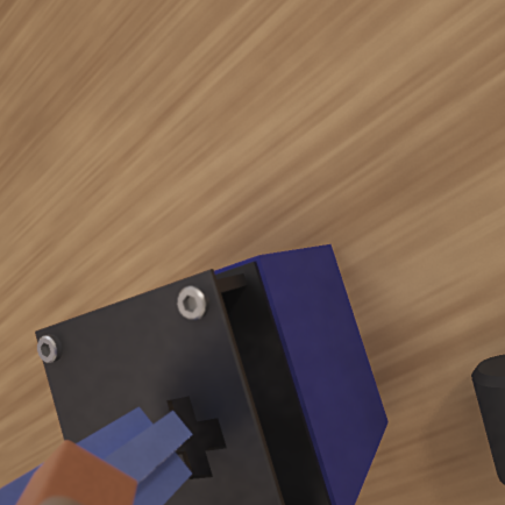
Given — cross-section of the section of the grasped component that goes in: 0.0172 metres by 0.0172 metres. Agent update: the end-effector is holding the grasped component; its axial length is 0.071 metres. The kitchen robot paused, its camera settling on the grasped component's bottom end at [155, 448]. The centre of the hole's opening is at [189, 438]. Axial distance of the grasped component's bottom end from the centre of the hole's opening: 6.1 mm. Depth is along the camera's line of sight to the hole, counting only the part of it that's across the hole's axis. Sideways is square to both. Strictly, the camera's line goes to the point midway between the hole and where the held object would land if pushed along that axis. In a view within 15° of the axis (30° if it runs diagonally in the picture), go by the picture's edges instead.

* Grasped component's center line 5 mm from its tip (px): [142, 459]
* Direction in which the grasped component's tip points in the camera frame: [0.28, 0.00, 0.96]
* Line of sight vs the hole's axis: 43°
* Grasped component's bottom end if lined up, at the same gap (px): [171, 451]
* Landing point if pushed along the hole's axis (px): [173, 435]

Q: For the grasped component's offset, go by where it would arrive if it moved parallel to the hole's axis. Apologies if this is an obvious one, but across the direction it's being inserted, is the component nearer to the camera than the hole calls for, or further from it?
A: further

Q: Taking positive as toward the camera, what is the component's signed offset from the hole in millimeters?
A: -3 mm

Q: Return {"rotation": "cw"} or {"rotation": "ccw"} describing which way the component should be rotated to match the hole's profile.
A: {"rotation": "cw"}

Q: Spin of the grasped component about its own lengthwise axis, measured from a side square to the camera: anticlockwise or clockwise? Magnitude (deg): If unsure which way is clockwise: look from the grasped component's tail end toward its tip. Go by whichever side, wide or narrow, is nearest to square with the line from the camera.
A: Anticlockwise, 5°

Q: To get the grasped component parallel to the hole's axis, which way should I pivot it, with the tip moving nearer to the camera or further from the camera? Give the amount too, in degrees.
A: Nearer, 10°

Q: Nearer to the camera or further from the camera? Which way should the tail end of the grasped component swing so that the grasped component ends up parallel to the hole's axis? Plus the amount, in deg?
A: Further, 10°
